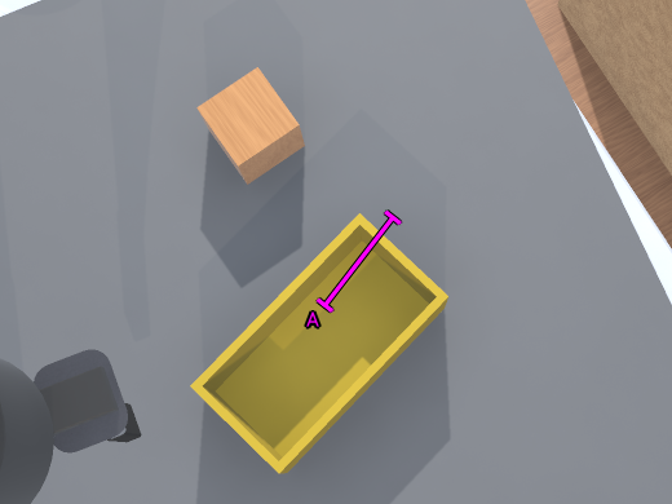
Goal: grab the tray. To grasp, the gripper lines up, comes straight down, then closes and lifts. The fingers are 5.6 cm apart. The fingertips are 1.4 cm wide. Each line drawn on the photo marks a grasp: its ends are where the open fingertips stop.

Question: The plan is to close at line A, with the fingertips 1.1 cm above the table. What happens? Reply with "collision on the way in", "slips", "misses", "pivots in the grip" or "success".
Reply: success
